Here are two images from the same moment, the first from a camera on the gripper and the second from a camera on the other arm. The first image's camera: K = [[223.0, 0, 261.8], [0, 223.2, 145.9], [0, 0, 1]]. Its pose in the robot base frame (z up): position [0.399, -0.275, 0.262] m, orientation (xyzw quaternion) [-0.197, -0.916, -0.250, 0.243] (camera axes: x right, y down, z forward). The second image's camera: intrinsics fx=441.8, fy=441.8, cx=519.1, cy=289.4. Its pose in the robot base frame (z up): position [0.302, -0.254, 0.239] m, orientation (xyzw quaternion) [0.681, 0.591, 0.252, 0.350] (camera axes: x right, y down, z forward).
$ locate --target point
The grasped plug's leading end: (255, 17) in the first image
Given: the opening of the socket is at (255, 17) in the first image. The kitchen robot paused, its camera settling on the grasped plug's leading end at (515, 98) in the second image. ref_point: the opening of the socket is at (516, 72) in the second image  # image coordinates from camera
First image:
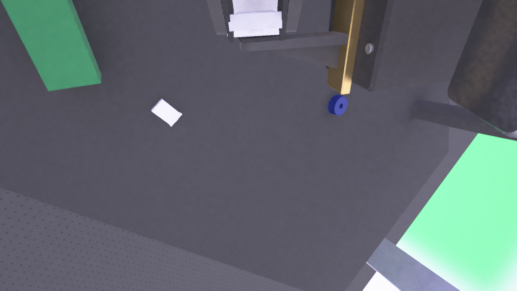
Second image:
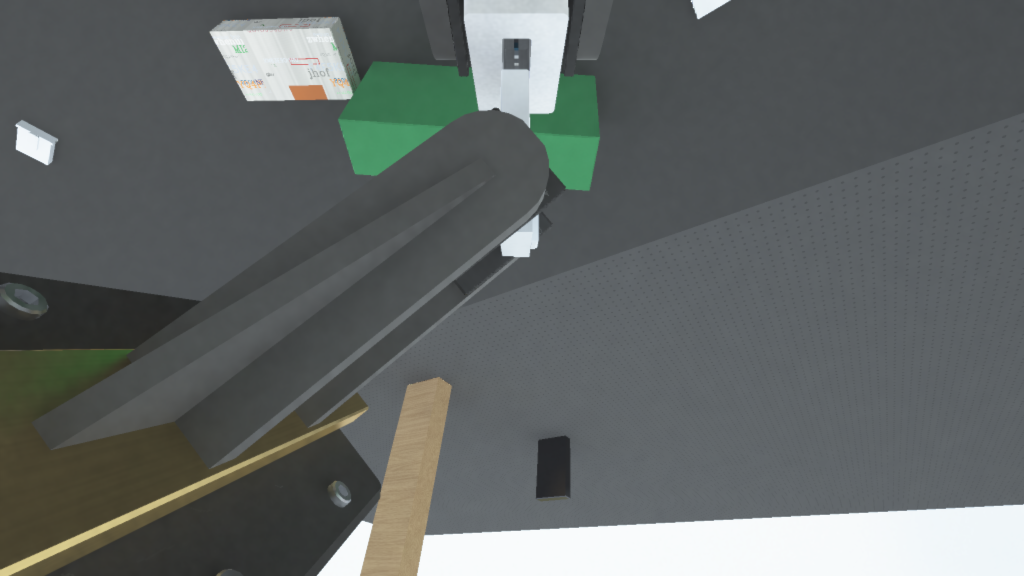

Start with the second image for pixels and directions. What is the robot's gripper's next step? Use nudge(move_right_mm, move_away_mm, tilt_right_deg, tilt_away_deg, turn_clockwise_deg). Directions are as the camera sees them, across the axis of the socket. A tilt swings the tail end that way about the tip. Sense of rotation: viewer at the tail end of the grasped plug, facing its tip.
nudge(0.2, 0.0, 0, 0, 0)
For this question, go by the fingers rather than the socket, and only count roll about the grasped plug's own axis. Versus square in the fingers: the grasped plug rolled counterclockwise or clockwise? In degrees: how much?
1° counterclockwise
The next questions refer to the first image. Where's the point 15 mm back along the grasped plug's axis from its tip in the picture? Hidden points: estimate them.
(255, 19)
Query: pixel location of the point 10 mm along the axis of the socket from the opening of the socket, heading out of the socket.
(255, 18)
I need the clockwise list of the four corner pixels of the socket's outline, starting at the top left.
(236, 12), (273, 10), (273, 22), (237, 24)
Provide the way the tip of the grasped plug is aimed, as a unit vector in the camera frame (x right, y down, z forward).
[-0.03, -0.54, 0.84]
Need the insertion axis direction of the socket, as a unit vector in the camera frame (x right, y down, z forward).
[-0.03, -0.54, 0.84]
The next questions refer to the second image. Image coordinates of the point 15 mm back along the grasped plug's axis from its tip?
(515, 180)
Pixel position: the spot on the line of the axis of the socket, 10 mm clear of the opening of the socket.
(516, 125)
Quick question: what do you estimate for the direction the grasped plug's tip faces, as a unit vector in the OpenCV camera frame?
[0.00, -0.99, 0.12]
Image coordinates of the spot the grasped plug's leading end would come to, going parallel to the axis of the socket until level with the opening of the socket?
(515, 72)
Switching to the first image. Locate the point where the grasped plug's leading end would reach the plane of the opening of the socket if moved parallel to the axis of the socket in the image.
(255, 16)
